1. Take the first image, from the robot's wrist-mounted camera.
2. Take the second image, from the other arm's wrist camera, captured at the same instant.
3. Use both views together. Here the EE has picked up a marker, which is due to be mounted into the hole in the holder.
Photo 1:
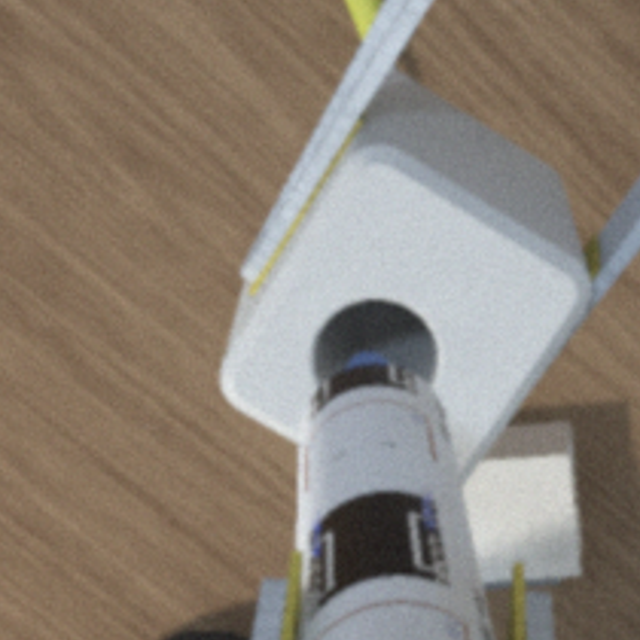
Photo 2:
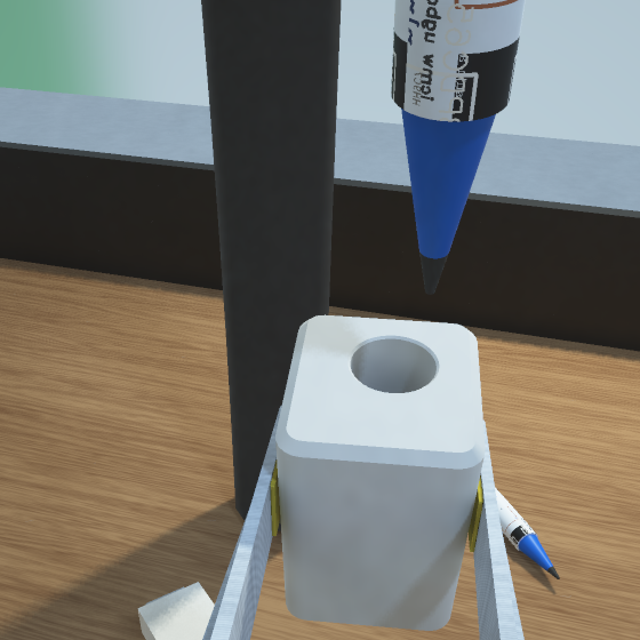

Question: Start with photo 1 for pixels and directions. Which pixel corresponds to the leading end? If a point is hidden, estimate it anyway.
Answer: (366, 352)
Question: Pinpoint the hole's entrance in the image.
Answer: (376, 360)
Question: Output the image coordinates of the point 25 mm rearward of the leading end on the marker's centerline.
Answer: (371, 409)
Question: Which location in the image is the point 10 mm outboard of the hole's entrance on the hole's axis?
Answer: (374, 384)
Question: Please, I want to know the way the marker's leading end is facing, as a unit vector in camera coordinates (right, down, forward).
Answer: [-0.01, -0.39, 0.92]
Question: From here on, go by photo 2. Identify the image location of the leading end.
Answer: (430, 291)
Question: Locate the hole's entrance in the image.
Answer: (393, 363)
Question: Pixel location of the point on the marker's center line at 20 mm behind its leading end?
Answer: (440, 189)
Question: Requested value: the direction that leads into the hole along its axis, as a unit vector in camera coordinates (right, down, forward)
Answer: [-0.02, 0.73, 0.68]
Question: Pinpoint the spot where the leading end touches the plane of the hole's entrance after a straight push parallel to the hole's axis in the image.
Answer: (419, 386)
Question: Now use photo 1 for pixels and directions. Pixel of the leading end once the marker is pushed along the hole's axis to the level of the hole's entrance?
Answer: (369, 301)
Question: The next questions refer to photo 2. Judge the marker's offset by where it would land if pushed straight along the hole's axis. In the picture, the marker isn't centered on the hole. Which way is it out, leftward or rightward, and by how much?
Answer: Rightward, 5.5 mm
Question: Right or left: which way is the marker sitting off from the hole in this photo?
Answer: right
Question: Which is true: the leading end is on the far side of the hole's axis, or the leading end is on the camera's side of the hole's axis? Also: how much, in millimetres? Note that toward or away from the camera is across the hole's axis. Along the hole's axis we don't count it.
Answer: 6.7 mm to the camera's side
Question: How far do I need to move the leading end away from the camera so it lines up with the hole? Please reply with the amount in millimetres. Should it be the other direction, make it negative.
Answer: 6.7
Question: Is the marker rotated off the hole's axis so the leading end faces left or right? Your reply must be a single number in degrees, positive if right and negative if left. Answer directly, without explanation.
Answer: 1
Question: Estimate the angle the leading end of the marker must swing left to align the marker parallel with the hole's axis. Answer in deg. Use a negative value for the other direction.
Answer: 1
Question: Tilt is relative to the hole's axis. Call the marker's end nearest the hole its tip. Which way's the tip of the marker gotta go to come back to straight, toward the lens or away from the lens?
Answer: Toward
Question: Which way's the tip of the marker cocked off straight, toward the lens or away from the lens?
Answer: Away
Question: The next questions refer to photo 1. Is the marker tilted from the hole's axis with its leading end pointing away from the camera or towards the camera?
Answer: away
